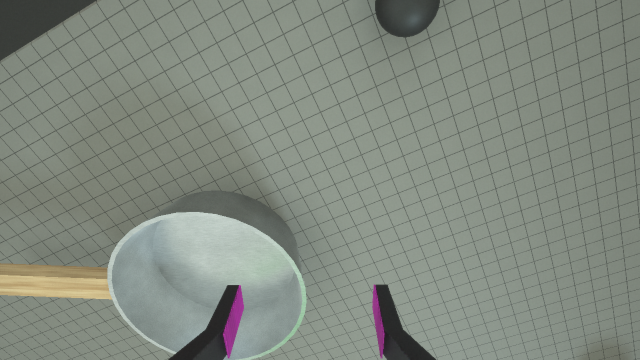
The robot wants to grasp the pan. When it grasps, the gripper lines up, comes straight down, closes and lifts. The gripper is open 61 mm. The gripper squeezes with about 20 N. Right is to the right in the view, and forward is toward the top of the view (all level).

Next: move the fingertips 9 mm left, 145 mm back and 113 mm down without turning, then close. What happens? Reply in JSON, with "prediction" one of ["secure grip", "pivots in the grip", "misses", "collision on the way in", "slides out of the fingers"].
{"prediction": "collision on the way in"}

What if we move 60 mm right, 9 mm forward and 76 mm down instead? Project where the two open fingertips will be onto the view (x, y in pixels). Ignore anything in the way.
(356, 201) and (449, 201)

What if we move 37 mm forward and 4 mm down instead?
(236, 225) and (377, 224)
